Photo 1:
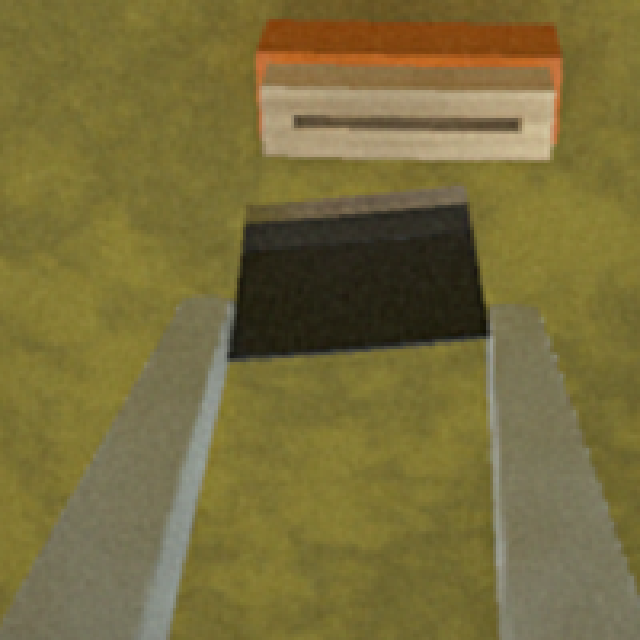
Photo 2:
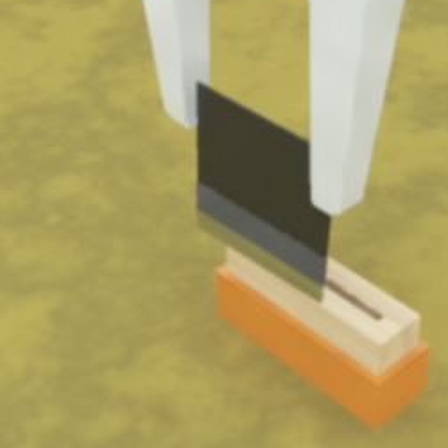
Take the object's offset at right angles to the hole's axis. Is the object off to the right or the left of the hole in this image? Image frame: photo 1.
The left
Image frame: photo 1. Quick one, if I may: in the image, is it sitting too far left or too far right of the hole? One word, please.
left
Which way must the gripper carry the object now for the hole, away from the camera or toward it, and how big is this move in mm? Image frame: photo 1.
Toward the camera, 8.7 mm.
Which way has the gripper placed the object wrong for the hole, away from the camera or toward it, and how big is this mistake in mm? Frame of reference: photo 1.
Away from the camera, 8.7 mm.
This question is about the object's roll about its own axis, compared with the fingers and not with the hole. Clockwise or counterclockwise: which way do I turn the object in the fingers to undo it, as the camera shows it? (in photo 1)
clockwise
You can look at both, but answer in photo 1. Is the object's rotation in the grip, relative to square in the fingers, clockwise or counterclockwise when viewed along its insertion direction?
Counterclockwise
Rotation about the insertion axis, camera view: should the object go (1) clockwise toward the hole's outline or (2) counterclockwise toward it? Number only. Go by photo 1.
1
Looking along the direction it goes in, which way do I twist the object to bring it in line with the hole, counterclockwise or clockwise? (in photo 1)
Twist it 6° clockwise.
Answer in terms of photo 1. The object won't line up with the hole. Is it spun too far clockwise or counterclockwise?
It's spun 6° too far counterclockwise.
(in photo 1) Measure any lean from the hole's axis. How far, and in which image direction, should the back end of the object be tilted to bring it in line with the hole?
4° to the left
